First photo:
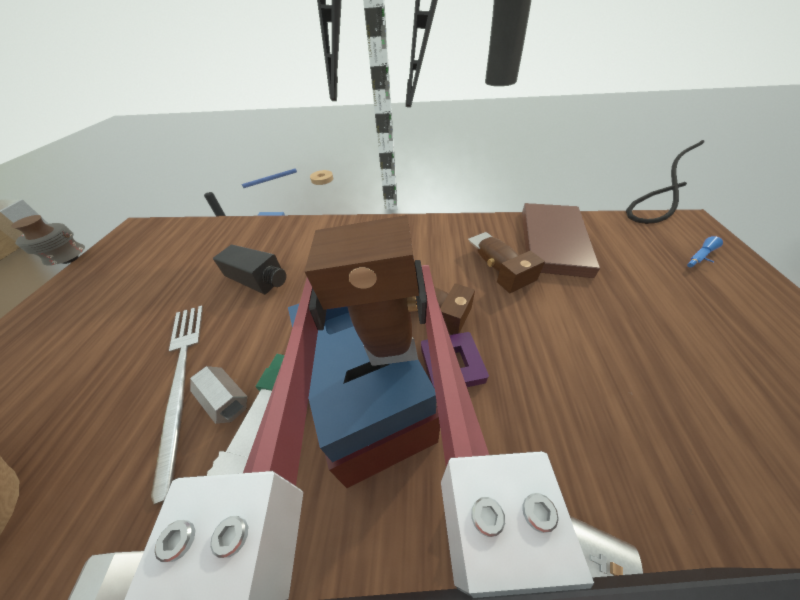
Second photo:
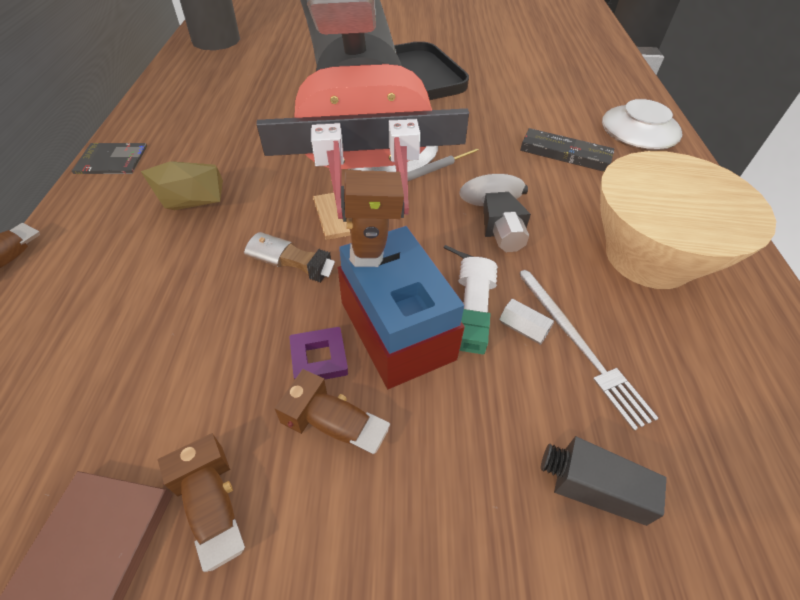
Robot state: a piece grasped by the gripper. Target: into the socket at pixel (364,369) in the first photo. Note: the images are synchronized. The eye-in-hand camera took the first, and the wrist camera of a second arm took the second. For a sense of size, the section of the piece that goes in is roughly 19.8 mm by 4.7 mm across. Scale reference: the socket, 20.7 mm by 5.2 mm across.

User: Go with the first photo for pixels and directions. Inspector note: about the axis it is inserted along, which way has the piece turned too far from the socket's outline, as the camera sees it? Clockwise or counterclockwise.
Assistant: clockwise

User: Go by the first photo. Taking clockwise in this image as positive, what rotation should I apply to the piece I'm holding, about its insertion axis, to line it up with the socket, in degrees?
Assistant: -20°

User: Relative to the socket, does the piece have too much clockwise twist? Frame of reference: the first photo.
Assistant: Yes.

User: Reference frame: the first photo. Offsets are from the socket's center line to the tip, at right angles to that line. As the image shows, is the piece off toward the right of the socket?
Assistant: Yes

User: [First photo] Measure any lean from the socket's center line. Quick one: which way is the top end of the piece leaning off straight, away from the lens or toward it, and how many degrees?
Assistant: Away from the lens, 3°

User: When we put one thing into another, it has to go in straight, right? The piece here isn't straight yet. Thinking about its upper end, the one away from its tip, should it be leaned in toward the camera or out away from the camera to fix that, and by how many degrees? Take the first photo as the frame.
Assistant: In toward the camera, 3 degrees.

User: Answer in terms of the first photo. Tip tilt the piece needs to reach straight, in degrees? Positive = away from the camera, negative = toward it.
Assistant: +3°

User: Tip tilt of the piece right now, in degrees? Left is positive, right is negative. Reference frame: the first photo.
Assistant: -5°

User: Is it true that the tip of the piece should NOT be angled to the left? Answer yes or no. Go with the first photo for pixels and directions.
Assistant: no

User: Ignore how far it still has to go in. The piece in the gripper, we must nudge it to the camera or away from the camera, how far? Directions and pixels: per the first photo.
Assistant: To the camera, 1.3 mm.

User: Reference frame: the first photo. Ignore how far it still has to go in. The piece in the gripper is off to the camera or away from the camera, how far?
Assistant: Away from the camera, 1.3 mm.
